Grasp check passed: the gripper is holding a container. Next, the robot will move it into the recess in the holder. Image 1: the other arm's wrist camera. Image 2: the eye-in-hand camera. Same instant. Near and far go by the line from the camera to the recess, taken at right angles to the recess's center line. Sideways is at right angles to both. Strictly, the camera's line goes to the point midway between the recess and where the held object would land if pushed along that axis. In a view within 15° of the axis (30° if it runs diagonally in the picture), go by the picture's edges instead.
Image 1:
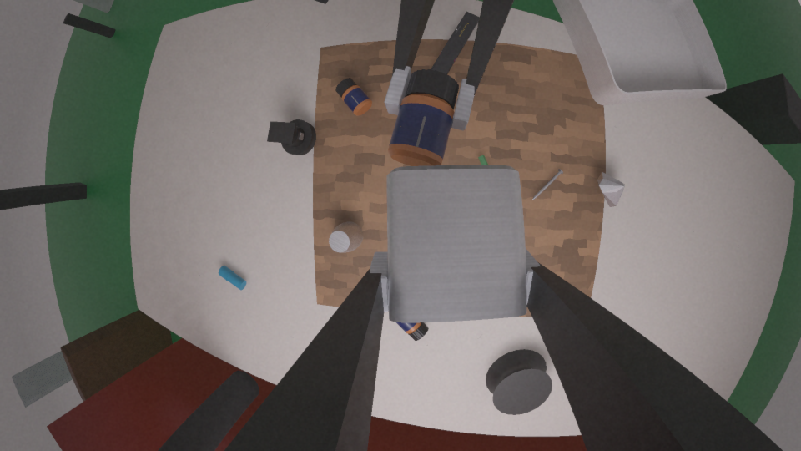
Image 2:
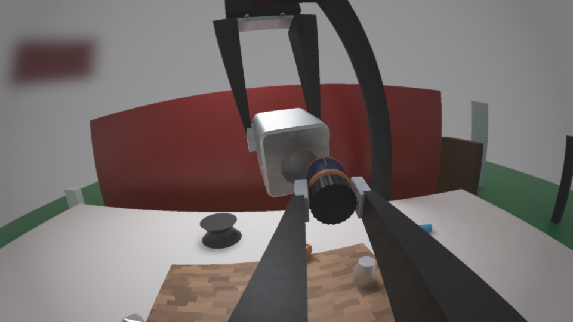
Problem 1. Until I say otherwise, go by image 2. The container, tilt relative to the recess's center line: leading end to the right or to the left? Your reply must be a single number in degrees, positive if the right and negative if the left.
10

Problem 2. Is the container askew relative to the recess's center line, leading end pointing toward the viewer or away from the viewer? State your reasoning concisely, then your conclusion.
If it were straight, the container would be seen about 39° from end-on
It's seen about 23° from end-on
Its rear end leans 39 - 23 = 16° toward the viewer, so its leading end points away from the viewer
=> Away
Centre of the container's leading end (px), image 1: (413, 162)
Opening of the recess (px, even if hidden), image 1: (442, 187)
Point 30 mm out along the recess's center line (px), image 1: (438, 126)
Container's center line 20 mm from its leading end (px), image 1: (424, 121)
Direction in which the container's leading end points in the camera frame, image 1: [-0.26, 0.97, 0.04]
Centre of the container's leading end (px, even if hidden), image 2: (324, 173)
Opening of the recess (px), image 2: (301, 168)
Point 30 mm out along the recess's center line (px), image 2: (317, 192)
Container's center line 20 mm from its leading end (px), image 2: (328, 186)
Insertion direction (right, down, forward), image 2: [-0.24, -0.43, 0.87]
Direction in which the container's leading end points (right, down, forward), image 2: [0.06, -0.32, 0.94]
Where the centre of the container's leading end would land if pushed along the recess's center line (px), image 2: (318, 165)
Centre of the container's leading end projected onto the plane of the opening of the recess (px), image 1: (414, 187)
